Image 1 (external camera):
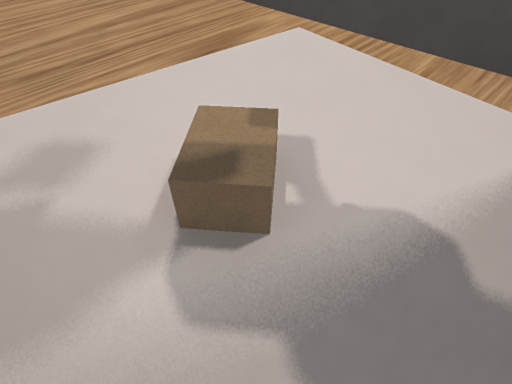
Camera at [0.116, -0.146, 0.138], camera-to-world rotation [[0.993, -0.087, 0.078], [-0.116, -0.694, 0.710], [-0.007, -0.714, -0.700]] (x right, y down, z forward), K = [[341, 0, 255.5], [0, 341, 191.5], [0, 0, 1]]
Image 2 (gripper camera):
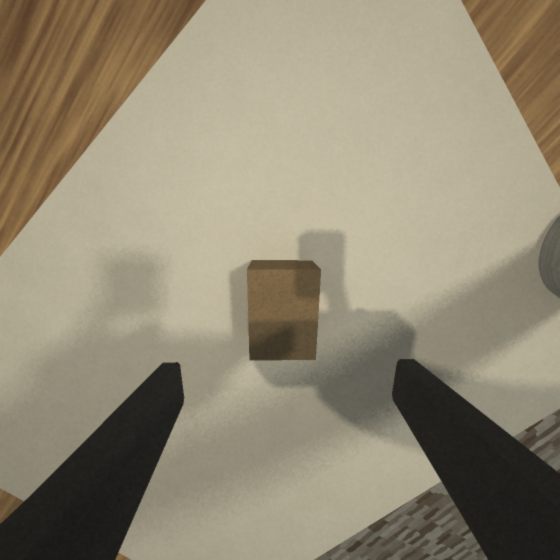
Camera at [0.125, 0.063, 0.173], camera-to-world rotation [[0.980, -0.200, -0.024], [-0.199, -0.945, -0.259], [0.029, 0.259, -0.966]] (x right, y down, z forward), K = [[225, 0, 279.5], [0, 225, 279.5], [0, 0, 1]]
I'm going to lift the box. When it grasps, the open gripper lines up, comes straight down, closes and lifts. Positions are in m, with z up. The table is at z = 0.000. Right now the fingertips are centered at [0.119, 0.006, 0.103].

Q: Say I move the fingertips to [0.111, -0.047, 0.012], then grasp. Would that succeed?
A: No

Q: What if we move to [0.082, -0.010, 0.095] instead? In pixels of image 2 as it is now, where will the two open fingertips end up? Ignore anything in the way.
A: [115, 417] and [300, 413]
